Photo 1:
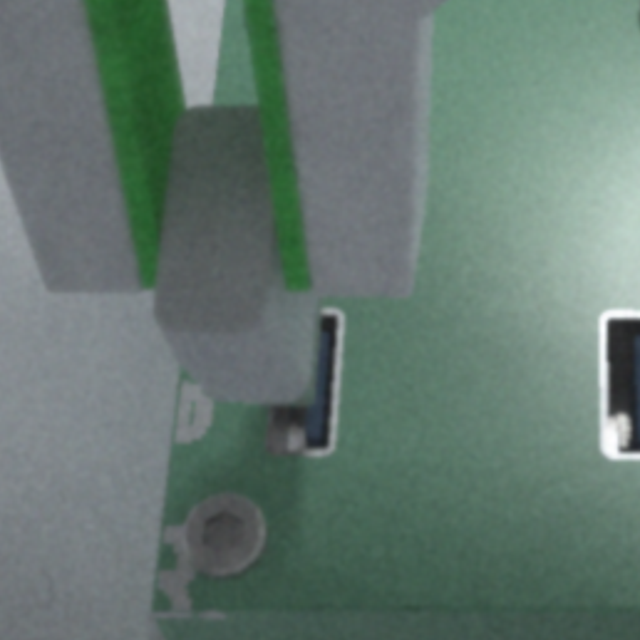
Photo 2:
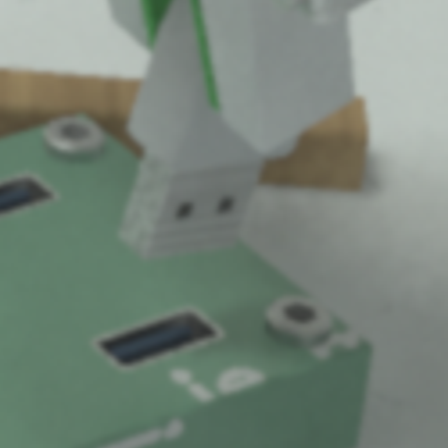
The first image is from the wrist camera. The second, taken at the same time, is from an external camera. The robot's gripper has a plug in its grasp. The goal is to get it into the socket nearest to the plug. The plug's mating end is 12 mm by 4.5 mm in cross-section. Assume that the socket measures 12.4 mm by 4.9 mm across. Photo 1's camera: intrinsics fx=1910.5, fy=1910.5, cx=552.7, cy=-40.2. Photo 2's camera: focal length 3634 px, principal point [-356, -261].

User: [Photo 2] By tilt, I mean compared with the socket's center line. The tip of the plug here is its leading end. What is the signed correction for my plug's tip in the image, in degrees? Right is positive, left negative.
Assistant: 10°
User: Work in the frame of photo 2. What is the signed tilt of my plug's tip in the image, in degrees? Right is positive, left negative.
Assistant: -10°
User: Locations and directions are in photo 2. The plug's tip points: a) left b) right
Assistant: a
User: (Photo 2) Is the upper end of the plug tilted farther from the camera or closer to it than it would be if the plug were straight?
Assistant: farther
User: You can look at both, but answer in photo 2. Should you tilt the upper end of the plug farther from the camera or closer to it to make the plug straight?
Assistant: closer
